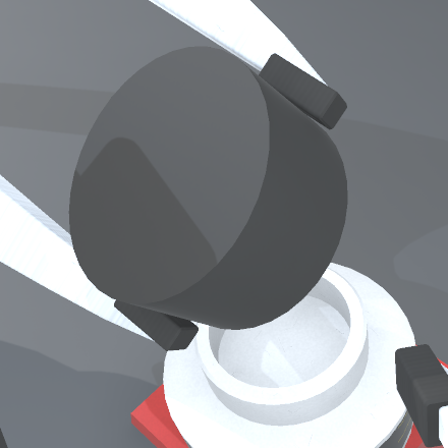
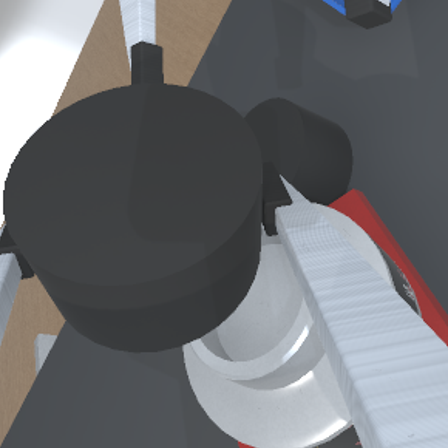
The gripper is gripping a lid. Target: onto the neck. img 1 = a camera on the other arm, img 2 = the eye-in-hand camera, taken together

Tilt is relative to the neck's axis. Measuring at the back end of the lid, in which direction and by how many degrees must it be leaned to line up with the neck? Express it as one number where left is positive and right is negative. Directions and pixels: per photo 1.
-29.5°
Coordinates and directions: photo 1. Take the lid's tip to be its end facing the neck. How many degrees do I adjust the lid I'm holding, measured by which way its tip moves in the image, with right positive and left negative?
-29.5°
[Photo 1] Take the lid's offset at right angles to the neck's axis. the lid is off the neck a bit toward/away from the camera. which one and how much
away, 2.4 mm
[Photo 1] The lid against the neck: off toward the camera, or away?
away
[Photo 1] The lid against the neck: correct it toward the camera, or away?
toward the camera
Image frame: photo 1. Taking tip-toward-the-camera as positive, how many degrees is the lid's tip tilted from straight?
-14.3 degrees
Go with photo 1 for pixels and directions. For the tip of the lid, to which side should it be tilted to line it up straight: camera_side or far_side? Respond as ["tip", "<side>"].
["tip", "camera_side"]
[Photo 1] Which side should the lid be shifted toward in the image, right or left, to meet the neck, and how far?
Right, 1.0 mm
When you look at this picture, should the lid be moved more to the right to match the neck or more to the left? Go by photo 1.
right
